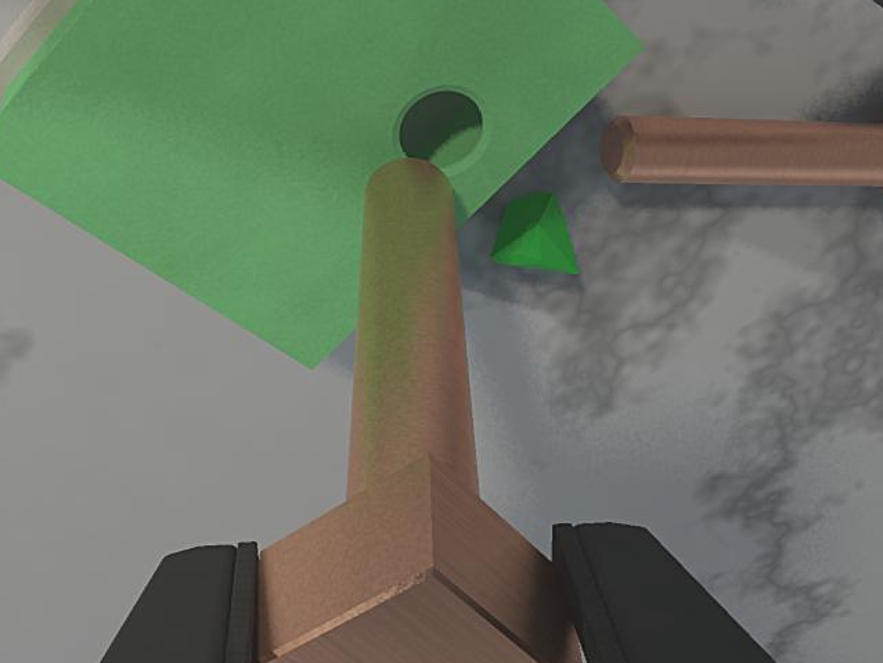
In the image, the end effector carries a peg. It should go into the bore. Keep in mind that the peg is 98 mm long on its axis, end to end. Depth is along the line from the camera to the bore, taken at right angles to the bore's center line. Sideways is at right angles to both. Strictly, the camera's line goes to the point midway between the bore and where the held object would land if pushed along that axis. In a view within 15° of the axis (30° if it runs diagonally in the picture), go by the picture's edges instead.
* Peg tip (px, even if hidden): [408, 191]
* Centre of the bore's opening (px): [442, 132]
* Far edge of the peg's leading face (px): [421, 216]
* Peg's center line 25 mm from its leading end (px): [409, 267]
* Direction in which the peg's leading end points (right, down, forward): [0.05, -0.51, 0.86]
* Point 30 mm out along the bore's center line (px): [490, 213]
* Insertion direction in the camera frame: [-0.17, -0.49, 0.85]
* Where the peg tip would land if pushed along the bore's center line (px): [401, 175]

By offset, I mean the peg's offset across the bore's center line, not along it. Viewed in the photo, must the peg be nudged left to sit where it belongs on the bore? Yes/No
No

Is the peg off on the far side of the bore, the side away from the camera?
Yes

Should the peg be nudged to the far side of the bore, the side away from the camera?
No
